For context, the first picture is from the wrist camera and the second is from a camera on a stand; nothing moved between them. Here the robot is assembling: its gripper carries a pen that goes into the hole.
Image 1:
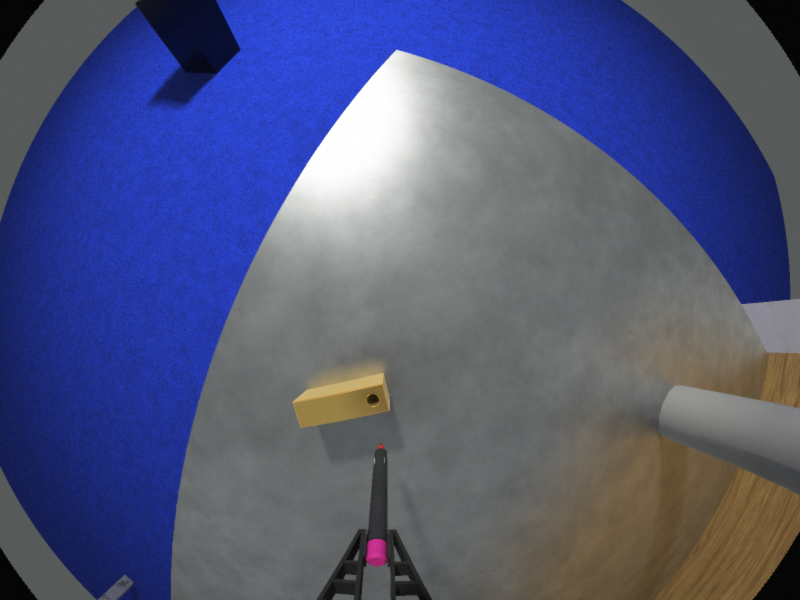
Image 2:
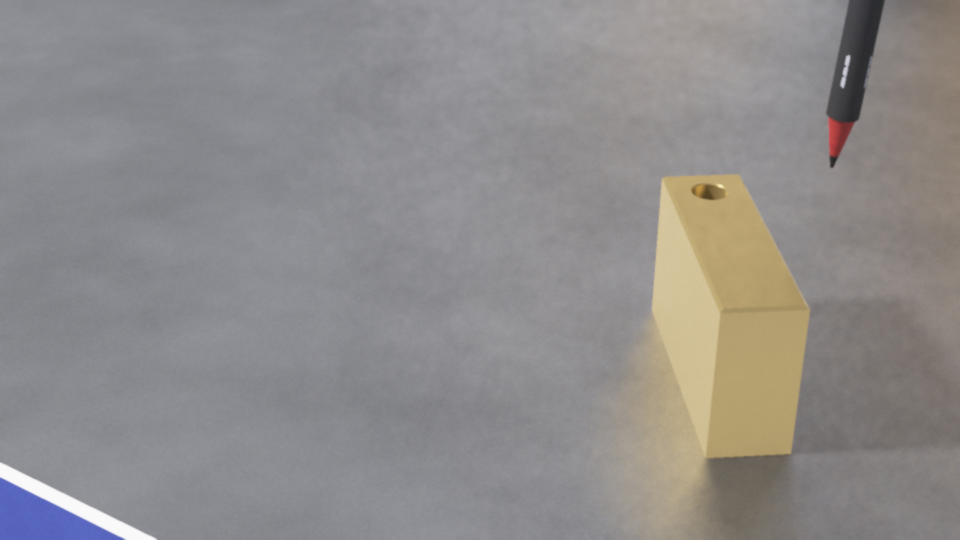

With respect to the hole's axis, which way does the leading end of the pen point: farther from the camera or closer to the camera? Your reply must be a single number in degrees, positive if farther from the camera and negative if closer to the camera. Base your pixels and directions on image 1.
-4

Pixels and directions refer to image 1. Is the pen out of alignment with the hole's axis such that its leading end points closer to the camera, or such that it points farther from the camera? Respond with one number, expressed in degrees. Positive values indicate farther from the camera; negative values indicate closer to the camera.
-4

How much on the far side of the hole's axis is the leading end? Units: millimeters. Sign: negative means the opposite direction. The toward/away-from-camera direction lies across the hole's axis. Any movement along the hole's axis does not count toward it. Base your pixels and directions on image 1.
30.3
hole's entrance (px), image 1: (372, 400)
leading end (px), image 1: (381, 443)
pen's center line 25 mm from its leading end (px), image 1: (380, 460)
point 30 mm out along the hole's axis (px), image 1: (370, 413)
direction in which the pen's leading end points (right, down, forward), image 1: [-0.03, 0.00, 1.00]
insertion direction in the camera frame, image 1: [-0.03, 0.06, 1.00]
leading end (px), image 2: (831, 167)
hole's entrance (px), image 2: (709, 191)
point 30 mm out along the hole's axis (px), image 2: (719, 86)
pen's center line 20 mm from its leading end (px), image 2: (846, 97)
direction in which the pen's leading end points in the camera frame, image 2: [-0.08, 0.86, 0.51]
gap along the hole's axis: 6.8 mm
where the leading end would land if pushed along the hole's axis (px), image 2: (828, 190)
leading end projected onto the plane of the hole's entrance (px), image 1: (381, 439)

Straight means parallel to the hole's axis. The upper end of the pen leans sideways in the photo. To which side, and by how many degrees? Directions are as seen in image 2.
Right, 4°

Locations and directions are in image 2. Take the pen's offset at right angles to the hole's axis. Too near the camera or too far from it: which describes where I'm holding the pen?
Too far from it.

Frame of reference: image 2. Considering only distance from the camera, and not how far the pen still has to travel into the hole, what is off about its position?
It is too far from the camera
